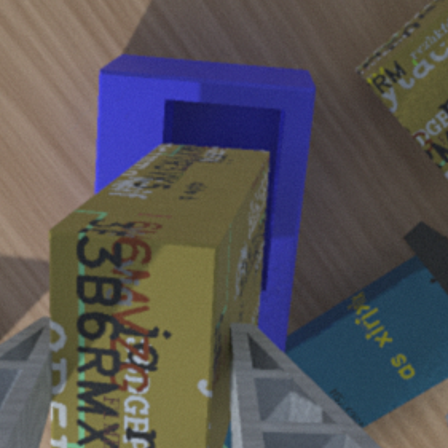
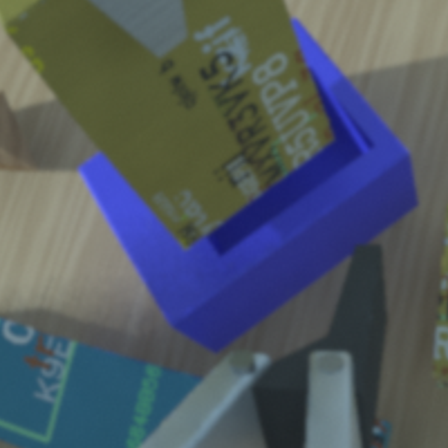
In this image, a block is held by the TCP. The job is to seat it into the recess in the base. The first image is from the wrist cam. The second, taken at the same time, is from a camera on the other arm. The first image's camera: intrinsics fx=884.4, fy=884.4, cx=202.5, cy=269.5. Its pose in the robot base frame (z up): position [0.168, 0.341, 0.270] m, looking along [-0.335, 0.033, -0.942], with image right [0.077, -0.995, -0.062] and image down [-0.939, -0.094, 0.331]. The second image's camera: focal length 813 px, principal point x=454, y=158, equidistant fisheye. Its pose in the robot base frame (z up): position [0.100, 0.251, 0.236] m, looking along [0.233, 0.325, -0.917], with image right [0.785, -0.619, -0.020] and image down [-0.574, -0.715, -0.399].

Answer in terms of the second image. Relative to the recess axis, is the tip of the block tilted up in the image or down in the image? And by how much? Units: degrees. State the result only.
down, 6°
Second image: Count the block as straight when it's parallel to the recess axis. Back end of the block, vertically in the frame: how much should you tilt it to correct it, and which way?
6°, down
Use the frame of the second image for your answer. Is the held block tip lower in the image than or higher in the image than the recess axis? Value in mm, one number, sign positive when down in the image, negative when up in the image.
4.2
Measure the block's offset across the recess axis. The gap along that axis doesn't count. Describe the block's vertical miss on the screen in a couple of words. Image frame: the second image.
Too far down
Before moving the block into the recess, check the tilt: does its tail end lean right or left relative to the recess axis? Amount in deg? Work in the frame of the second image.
left, 2°
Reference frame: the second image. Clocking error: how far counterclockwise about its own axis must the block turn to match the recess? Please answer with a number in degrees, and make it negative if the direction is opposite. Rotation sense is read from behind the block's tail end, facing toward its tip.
-2
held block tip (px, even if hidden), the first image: x=211, y=235
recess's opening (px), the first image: x=217, y=198
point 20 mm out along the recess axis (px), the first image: x=213, y=220
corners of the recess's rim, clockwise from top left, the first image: x=164, y=99, x=285, y=109, x=266, y=291, x=153, y=280
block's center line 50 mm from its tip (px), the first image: x=172, y=301
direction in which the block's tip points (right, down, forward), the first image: [0.16, -0.29, 0.94]
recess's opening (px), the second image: x=266, y=157
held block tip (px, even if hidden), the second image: x=232, y=159
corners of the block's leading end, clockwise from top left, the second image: x=138, y=177, x=275, y=77, x=331, y=140, x=186, y=248
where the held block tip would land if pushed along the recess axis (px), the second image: x=241, y=173
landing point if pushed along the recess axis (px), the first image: x=212, y=225
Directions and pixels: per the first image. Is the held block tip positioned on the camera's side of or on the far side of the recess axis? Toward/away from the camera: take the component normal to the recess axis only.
far side
